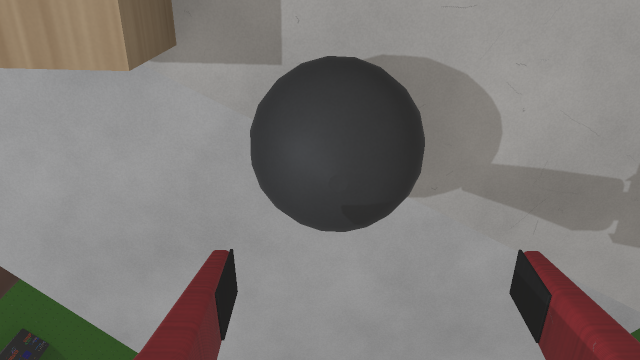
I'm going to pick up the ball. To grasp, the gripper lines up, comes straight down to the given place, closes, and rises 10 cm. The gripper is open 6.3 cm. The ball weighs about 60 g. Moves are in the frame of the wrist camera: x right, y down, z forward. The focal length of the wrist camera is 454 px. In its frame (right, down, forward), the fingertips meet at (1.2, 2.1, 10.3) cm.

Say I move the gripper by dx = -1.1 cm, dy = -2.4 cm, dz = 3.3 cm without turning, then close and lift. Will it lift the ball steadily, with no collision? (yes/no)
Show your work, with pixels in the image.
Open fingertips: (220, 170) and (430, 170)
Their height above the table: 4.7 cm
Way in: clear.
The fingers overlap it by 1.1 cm from their tips.
They meet a corner or a slope.
That's too steep for friction to hold.
Answer: no
